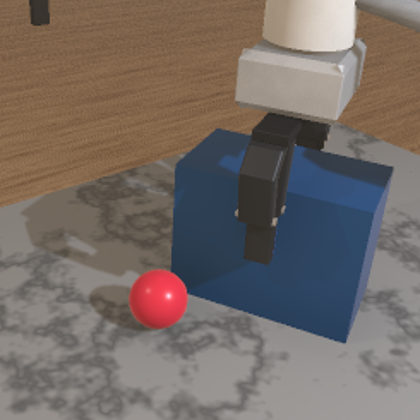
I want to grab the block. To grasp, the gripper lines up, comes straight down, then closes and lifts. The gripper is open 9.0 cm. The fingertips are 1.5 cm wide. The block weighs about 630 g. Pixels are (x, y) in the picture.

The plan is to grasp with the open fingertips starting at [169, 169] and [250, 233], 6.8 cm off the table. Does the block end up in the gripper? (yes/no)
no
